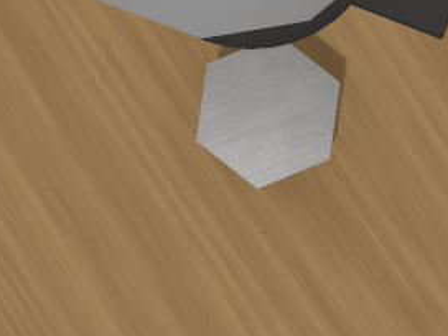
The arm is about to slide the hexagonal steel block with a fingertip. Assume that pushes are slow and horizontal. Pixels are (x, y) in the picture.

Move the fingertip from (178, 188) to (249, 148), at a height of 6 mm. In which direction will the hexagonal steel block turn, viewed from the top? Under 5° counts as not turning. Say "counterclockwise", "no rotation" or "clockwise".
counterclockwise
